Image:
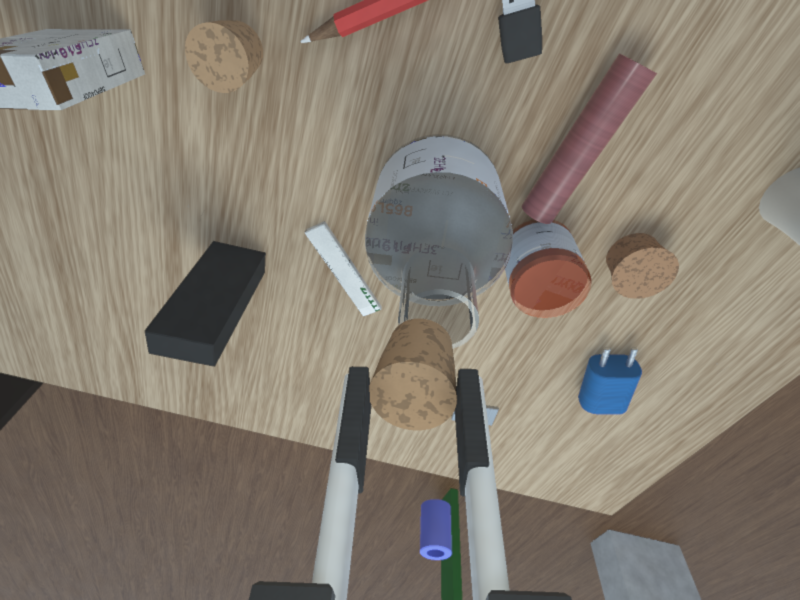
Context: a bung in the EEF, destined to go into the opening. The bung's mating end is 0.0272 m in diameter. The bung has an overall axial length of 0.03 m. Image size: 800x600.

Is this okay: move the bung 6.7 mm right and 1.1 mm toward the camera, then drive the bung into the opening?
No. Tilt the bung's back end 4° right and 10° away from the camera, pivoting on its leading end. Then make that move, and push it straight in.

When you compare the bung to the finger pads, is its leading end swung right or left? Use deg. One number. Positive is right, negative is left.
6

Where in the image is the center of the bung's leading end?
[420, 345]

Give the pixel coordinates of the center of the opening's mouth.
[438, 321]

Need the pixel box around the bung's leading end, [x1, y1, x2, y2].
[390, 318, 452, 370]

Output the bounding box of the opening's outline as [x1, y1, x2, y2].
[403, 294, 472, 346]

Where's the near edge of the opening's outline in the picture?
[439, 294]

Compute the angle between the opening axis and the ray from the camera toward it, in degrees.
41

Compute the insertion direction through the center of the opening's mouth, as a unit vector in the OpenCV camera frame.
[0.06, -0.62, 0.78]

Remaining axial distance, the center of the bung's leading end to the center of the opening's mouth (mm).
12.7 mm

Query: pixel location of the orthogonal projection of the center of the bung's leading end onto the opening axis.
[438, 343]

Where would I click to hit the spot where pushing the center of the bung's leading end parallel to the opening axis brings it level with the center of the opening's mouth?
[421, 323]
